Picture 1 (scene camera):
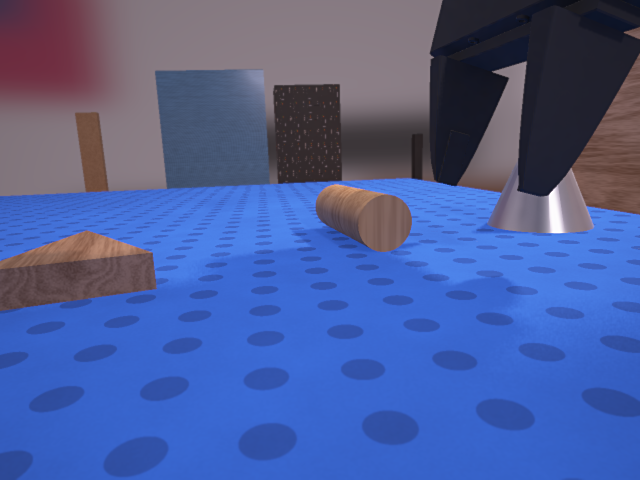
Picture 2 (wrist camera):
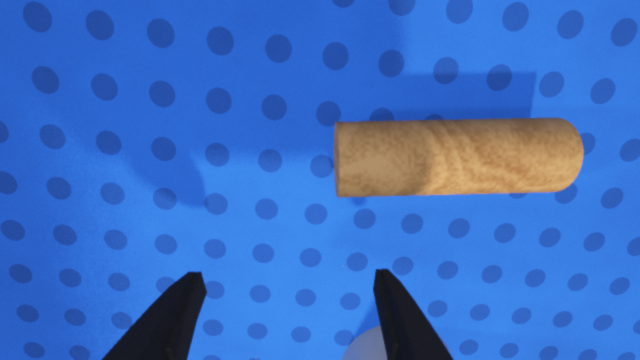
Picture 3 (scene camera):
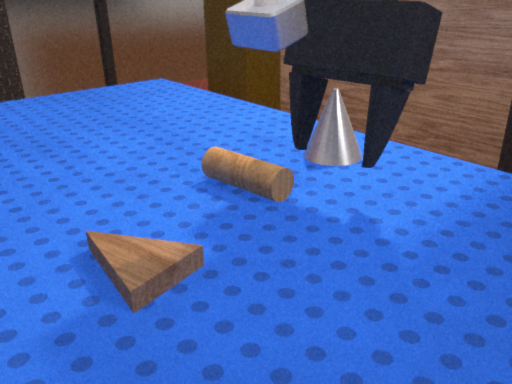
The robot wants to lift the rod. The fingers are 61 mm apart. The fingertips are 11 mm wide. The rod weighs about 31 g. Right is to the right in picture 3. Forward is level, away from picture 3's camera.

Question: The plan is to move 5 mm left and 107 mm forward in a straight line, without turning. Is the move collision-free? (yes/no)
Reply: no
